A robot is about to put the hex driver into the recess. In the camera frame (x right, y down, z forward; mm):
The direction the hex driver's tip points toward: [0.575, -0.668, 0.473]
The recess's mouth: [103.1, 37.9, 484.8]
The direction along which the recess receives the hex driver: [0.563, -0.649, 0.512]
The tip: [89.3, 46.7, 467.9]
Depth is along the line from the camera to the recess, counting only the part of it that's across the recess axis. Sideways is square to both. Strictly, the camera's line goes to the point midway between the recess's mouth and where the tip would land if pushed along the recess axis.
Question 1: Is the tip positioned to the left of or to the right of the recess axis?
Left
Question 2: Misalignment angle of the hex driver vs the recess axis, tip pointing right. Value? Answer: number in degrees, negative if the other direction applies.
0
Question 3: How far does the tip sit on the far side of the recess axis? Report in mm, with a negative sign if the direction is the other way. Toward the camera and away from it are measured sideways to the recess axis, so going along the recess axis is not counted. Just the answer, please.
-7.4
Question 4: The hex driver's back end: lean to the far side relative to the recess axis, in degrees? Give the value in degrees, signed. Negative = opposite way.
3
